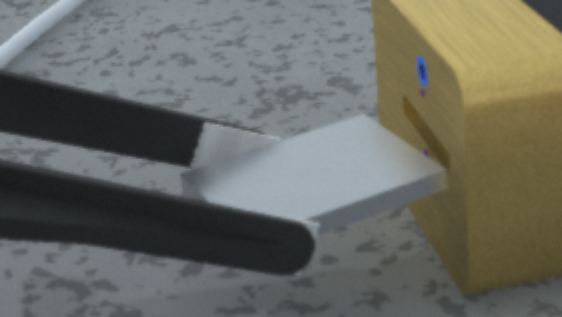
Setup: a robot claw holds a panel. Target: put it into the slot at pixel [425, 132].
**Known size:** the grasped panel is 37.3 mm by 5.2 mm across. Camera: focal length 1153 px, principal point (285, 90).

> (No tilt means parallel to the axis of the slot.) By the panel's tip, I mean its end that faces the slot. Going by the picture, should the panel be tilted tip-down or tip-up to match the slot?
tip-down

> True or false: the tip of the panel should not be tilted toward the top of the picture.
True

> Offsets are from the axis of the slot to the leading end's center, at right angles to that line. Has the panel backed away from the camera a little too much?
No

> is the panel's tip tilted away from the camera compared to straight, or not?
yes

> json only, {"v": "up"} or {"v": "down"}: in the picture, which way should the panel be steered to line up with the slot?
{"v": "up"}
